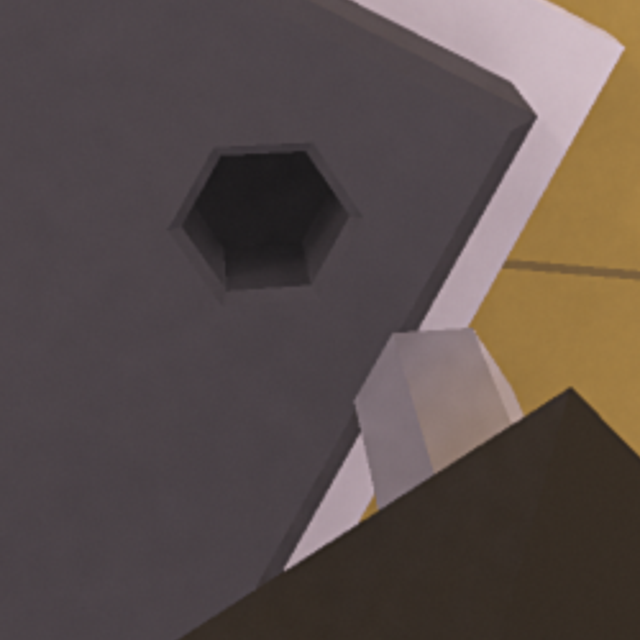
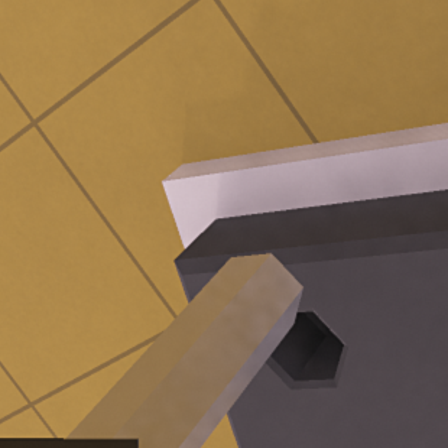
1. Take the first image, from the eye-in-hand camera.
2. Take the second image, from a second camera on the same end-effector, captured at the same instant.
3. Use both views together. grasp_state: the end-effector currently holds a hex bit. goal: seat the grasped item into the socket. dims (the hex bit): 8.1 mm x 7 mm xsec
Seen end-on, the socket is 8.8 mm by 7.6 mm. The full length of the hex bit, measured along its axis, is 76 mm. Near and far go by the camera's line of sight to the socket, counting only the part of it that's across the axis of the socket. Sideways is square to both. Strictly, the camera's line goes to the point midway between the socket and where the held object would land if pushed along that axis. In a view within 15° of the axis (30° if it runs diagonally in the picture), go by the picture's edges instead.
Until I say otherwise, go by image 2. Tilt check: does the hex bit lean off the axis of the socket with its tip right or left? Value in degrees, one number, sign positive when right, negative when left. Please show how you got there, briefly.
Tip at (264, 288)
20 mm back along its center line: (162, 411)
If it were straight, that would be at (161, 409)
The difference has a component of 1.8 px right
At about 13.15 px/mm, that's 1.8 / 13.15 = 0.1 mm
Its rear end leans asin(0.1 / 20) = 0° that way
So: 0
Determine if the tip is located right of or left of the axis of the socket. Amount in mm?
6.2 mm left
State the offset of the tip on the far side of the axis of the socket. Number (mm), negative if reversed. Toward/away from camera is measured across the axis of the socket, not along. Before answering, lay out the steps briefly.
Image 2: tip at (264, 288), socket at (301, 349)
Image 1: tip at (432, 391), socket at (267, 224)
Let g be the gap along the axis, d the offset away from image 2's camera, and s the offset to the right in image 2
s ≈ -6.2 mm
In image 2 it looks -2.5 mm out along the axis: 0.62 g + 0.78 d + 0.03 s = -2.5
In image 1 it looks 10.2 mm out along the axis: 0.26 g - 0.96 d + 0.07 s = 10.2
Solving: g = 7.6 mm, d = -9.0 mm
So: -9.0
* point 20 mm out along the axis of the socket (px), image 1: (285, 334)
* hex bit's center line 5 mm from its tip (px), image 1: (443, 422)
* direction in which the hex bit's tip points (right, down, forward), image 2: [0.43, -0.43, 0.79]
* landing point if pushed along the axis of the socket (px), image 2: (296, 250)
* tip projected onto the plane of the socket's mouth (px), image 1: (417, 346)
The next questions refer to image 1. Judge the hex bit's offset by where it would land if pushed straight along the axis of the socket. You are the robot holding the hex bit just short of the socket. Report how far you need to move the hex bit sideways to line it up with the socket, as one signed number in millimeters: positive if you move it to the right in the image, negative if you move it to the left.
-6.0 mm
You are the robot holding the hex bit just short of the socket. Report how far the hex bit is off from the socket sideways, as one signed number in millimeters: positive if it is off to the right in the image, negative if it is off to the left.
+6.0 mm
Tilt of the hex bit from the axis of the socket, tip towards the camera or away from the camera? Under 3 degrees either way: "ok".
ok
